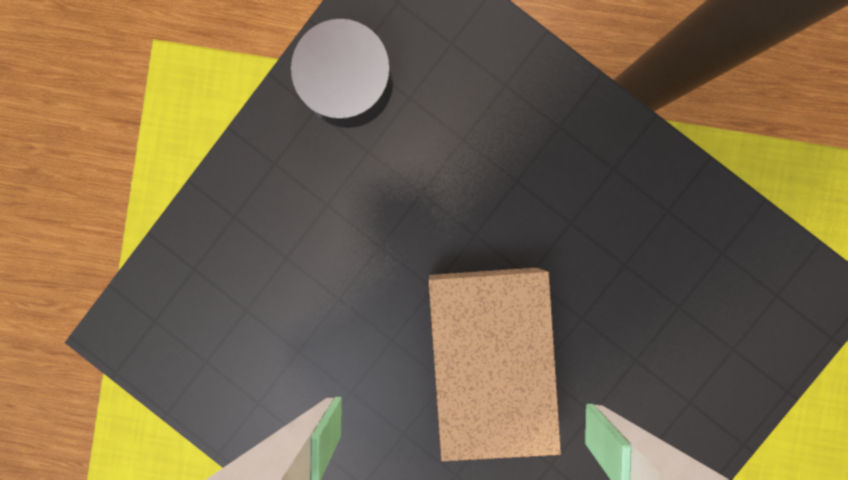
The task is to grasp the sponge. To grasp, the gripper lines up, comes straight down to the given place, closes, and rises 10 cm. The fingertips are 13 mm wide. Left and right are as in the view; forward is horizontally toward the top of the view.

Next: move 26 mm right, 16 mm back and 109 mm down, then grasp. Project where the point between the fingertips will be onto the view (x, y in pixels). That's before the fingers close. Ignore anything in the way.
[495, 366]

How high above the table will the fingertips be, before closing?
36 mm

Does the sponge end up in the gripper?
No.
